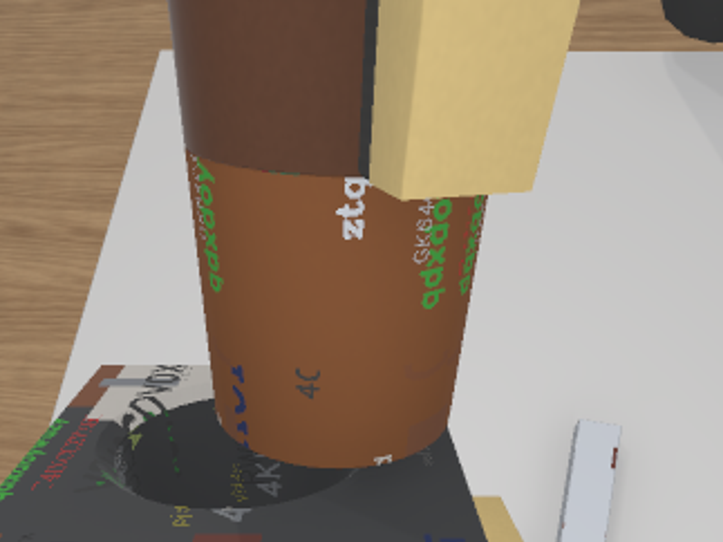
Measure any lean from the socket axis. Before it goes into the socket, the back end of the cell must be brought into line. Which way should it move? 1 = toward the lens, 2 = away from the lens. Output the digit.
2
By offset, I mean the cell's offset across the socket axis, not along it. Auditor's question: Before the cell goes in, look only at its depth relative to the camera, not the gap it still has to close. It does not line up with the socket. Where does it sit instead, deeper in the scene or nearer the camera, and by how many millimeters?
Deeper in the scene, 1 mm
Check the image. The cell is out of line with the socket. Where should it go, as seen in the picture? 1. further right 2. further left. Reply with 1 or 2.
2
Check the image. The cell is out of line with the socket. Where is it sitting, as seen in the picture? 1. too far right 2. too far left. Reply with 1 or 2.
1
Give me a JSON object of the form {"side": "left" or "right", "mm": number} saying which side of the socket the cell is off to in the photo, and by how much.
{"side": "right", "mm": 13}
